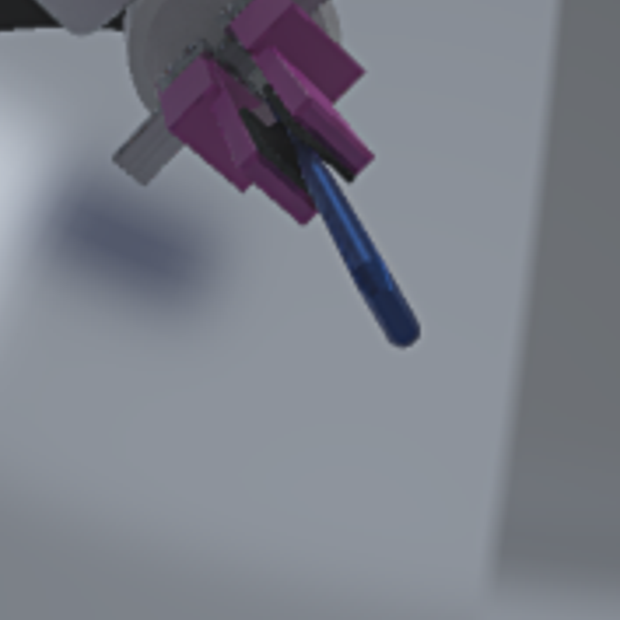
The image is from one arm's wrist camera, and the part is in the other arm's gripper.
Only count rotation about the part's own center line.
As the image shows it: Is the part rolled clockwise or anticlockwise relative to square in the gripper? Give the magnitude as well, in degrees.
Clockwise, 16°
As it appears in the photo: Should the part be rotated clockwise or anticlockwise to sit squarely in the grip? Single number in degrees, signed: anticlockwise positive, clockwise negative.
16
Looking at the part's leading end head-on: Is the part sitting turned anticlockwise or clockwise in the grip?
Clockwise
